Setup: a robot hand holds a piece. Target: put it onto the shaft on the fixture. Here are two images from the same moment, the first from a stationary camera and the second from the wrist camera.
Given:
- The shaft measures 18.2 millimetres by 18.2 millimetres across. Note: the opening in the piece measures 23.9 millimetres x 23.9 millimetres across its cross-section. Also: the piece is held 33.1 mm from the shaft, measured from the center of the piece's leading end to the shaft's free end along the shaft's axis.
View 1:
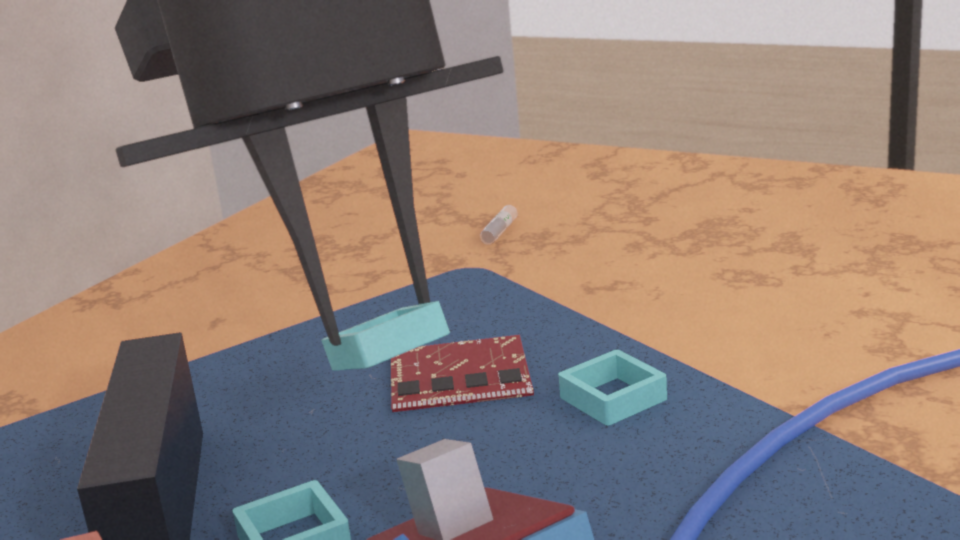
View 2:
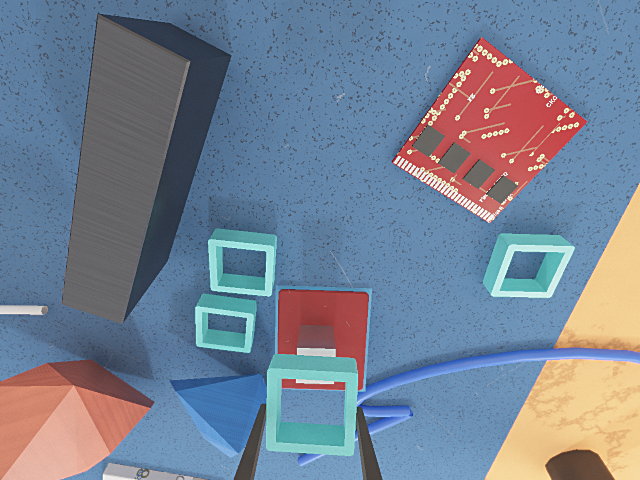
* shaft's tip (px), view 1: (433, 451)
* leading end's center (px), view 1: (390, 352)
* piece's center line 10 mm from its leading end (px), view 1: (379, 323)
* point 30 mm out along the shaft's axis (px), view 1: (406, 360)
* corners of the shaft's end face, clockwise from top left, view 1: (396, 459), (444, 439), (470, 442), (420, 463)
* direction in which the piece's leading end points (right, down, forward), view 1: [0.33, 0.94, 0.06]
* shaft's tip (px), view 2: (315, 366)
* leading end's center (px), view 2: (313, 394)
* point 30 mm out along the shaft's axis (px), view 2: (314, 408)
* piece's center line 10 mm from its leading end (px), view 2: (311, 411)
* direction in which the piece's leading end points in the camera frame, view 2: [0.04, -0.13, 0.99]
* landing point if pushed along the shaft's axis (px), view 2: (314, 350)
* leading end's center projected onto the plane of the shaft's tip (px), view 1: (419, 450)

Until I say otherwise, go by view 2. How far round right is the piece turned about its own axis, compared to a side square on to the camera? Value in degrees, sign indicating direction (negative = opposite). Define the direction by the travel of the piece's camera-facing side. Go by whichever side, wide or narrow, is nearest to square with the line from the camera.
-3.5

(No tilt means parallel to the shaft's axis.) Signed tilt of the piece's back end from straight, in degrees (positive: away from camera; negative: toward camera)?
-2.7°

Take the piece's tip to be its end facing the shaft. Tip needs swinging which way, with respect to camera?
Toward the camera.

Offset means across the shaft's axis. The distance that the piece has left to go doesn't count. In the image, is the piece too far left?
Yes

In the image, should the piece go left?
No

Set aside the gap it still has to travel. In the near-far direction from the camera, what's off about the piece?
It's too near the camera.

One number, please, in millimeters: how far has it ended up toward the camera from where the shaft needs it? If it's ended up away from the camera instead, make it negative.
+8.3 mm

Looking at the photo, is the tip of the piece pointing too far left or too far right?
It's pointing too far right.

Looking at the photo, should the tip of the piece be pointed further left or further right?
It should be pointed further left.

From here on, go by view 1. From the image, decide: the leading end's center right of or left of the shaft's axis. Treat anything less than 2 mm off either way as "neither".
left
